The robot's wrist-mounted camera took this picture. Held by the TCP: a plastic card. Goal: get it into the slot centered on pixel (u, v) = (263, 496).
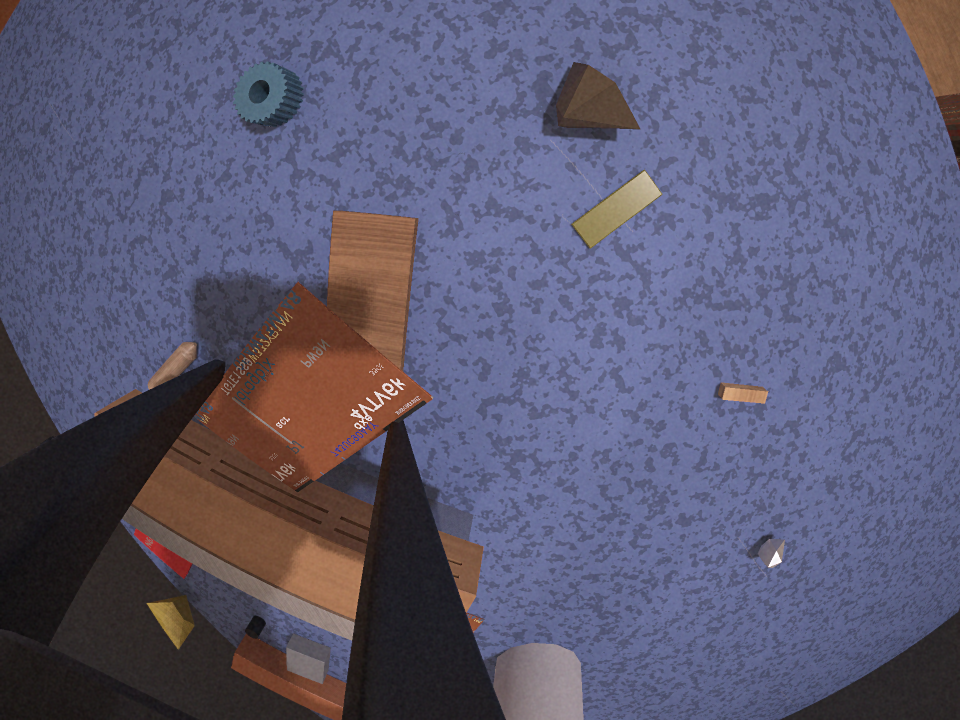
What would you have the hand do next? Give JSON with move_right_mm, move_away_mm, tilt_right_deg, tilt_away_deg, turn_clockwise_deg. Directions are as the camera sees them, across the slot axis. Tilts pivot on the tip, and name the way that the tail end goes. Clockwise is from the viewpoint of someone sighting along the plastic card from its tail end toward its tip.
{"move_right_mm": 9.2, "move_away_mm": -6.1, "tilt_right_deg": -21, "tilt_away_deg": 24, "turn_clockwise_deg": 11}

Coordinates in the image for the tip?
[246, 455]

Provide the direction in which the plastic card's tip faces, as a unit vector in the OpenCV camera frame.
[-0.73, 0.51, 0.46]

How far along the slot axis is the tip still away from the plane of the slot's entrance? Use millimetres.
15.6 mm
